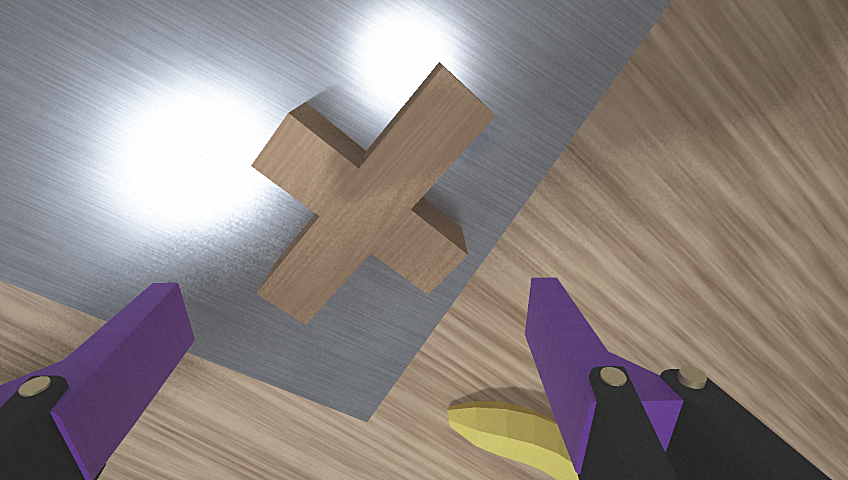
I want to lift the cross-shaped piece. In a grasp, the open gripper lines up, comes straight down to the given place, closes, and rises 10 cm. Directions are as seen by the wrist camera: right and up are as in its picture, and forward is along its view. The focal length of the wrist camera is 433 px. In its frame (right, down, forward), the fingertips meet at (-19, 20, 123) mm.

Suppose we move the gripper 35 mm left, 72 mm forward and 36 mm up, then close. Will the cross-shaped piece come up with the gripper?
No

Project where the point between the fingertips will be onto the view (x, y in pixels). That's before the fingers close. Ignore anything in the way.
(304, 204)
